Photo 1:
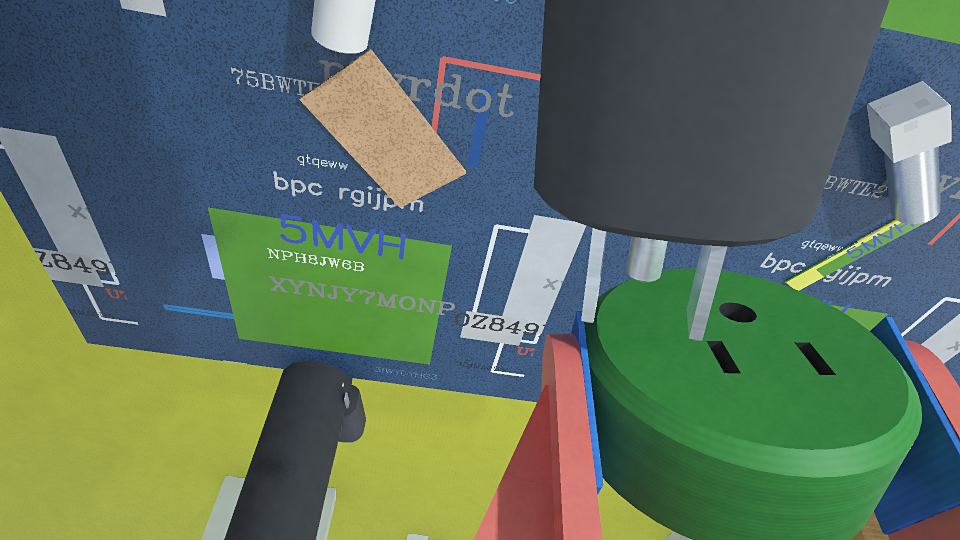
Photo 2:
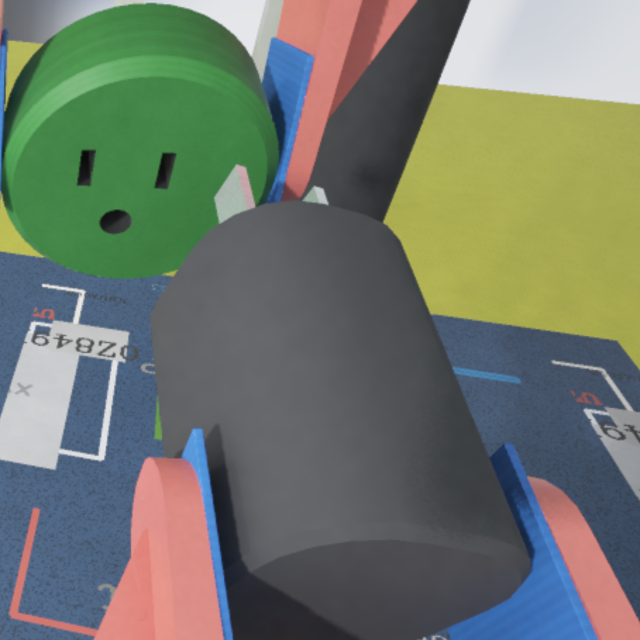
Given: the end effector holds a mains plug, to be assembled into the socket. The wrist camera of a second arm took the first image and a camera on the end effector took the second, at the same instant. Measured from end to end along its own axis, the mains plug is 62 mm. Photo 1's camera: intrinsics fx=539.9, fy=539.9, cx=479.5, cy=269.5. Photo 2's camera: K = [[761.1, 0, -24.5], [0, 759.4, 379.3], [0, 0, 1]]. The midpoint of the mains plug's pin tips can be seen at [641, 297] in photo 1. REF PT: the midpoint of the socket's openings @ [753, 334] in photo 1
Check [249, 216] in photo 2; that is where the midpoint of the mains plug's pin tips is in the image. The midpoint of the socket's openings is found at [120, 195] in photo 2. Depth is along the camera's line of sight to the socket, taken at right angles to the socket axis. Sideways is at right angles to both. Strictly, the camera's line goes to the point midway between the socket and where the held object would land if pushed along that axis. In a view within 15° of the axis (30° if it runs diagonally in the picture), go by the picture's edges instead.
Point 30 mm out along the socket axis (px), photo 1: [818, 134]
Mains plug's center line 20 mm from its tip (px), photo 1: [668, 152]
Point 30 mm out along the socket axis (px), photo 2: [132, 330]
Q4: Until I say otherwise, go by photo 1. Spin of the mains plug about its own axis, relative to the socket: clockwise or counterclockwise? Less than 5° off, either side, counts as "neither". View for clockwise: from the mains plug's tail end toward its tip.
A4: Clockwise
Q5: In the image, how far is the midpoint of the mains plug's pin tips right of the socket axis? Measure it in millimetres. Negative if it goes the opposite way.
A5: -15
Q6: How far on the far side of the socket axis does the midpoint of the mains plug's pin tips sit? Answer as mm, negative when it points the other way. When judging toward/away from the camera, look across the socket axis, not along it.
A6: -12
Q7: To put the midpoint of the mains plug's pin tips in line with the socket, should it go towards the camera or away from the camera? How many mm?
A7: 12 mm away
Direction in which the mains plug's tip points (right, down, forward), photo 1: [-0.01, 0.86, 0.50]
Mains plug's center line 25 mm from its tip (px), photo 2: [278, 339]
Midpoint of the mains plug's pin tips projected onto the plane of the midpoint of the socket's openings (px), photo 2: [240, 180]
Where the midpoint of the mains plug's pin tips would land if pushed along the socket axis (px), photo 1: [631, 348]
